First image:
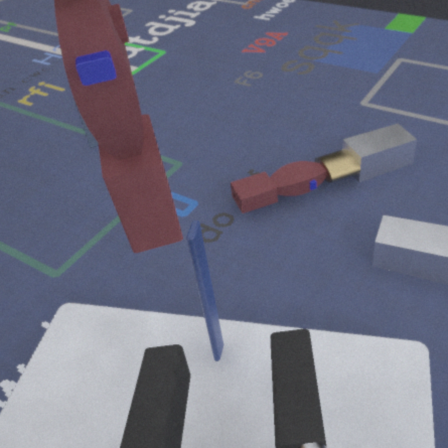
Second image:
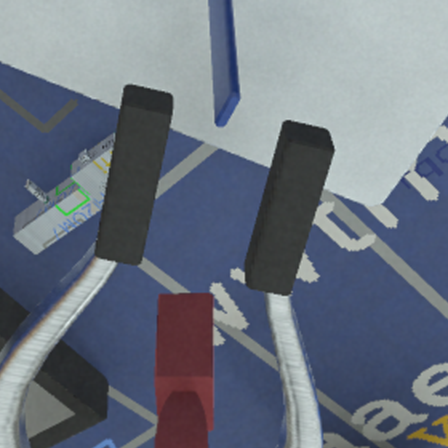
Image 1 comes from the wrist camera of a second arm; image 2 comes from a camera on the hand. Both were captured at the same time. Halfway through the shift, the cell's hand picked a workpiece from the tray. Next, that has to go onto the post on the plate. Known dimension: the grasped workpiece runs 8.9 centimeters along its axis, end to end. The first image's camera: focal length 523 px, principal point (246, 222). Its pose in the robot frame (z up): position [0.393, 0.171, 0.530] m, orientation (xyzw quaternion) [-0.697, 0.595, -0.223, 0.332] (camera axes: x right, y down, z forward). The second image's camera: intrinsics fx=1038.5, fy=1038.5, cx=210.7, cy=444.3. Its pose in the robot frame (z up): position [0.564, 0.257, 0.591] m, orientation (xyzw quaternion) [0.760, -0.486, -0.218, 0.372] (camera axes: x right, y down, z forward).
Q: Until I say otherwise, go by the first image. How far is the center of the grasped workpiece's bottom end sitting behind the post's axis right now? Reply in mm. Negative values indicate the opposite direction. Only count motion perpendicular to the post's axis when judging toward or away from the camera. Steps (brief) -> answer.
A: The first image: leading end at (153, 220), post at (192, 228)
The second image: leading end at (186, 321), post at (227, 111)
Let g be the gap along the axis, d the offset away from the first image's camera, and s the offset to the right in the first image
s ≈ -7.5 mm
In the first image it looks 2.8 mm out along the axis: 0.74 g + 0.68 d + 0.03 s = 2.8
In the second image it looks 32.0 mm out along the axis: 0.55 g - 0.83 d + 0.06 s = 32.0
Solving: g = 24.9 mm, d = -22.6 mm
=> -22.6
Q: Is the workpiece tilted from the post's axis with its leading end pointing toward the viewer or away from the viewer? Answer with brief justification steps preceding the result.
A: If it were straight, the workpiece would be seen about 49° from end-on
It's seen about 46° from end-on
Its tail end leans 49 - 46 = 3° toward the viewer, so its leading end points away from the viewer
=> Away
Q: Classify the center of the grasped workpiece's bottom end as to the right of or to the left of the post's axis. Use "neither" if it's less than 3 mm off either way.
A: Left
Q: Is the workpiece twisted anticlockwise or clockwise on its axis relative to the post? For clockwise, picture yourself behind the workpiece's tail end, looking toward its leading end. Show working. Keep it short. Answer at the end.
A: Across its leading end, its midline runs from (129, 227) to (177, 214)
Matched to the post, that would run from (130, 219) to (176, 222)
So it's rolled about 26° anticlockwise
=> Anticlockwise
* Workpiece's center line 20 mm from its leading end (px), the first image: (122, 130)
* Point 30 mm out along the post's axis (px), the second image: (235, 232)
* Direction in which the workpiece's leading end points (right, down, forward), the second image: [0.01, -0.82, 0.58]
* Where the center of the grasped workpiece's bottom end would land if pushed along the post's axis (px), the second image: (184, 223)
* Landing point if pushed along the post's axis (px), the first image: (177, 306)
